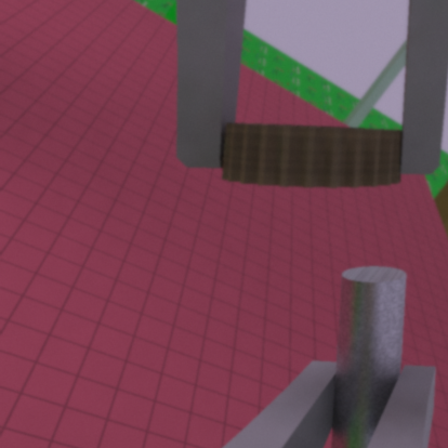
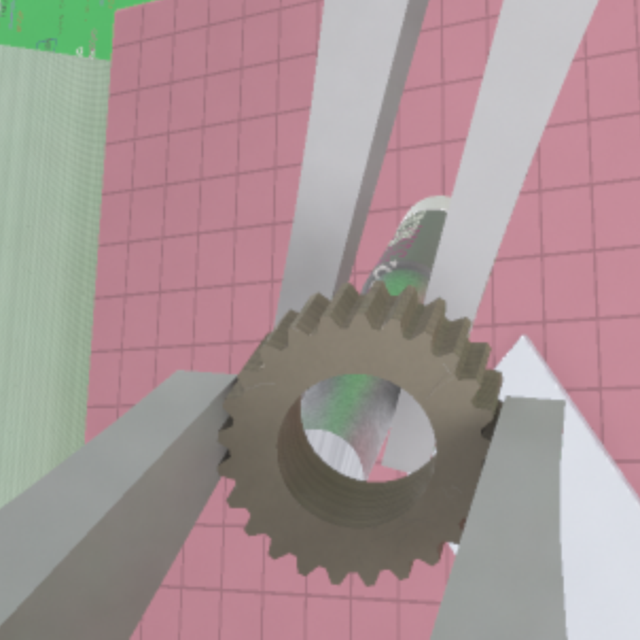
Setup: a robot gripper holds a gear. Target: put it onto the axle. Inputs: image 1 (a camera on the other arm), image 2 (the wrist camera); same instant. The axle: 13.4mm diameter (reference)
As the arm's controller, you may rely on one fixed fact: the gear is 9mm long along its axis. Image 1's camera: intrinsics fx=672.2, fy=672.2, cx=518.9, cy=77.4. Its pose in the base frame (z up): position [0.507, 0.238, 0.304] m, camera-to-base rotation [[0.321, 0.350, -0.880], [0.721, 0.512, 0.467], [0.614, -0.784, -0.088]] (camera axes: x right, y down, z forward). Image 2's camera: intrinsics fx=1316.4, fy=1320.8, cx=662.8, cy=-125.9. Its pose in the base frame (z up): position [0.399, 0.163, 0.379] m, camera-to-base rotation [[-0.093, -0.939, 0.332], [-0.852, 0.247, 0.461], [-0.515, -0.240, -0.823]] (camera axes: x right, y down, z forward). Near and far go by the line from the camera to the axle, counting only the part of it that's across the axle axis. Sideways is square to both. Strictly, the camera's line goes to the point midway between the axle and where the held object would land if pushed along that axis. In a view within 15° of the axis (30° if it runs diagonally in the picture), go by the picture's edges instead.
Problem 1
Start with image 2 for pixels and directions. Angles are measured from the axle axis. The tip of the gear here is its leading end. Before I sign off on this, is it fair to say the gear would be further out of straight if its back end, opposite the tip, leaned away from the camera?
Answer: Yes
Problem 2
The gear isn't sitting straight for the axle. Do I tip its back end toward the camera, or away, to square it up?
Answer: Toward
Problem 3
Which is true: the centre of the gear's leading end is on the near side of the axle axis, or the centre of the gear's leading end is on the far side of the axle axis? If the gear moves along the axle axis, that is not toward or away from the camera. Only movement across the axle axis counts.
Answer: Near side
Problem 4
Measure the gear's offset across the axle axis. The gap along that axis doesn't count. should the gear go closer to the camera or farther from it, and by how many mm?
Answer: farther from the camera, 23 mm
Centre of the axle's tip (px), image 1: (374, 273)
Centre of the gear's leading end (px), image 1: (314, 179)
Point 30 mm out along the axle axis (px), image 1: (382, 131)
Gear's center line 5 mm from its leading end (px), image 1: (316, 151)
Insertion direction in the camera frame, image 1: [-0.05, 1.00, -0.04]
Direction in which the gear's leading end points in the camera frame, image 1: [-0.05, 1.00, -0.07]
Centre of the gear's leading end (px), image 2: (375, 409)
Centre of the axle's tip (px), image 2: (313, 478)
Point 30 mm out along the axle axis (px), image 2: (242, 614)
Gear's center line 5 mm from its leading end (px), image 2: (365, 430)
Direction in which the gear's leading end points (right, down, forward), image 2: [0.00, -0.07, 1.00]
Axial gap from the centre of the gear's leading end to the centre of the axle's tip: 22 mm
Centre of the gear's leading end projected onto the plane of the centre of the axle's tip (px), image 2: (410, 335)
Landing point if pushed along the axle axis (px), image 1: (306, 302)
